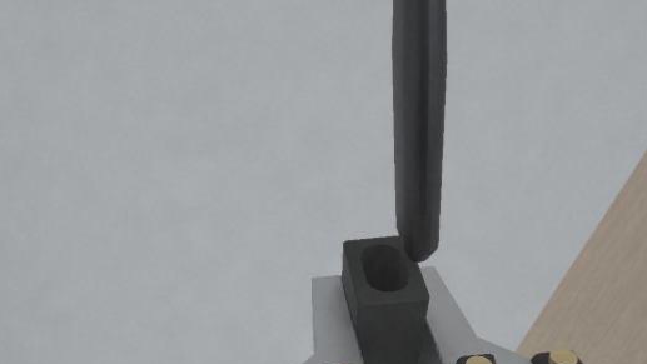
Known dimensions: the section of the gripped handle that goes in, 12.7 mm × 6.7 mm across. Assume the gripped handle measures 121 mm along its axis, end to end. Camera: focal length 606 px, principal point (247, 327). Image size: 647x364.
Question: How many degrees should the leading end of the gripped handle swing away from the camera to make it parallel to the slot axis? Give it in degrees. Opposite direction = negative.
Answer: -4
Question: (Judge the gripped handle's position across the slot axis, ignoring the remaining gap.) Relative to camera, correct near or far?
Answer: Near
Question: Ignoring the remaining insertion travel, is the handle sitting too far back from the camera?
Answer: Yes.
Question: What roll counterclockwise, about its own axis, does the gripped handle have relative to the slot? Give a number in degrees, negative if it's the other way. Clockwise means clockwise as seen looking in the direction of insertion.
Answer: 0
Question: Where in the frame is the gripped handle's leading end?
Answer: (416, 249)
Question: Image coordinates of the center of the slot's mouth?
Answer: (384, 267)
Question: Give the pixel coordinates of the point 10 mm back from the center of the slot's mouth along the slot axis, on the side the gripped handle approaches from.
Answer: (388, 228)
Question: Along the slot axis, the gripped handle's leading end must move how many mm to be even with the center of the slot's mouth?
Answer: 3.8 mm
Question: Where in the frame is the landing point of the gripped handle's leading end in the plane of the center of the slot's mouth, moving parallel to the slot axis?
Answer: (414, 263)
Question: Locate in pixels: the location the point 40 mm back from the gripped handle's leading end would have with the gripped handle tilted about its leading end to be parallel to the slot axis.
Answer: (447, 46)
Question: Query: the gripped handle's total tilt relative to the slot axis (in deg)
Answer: 7 degrees
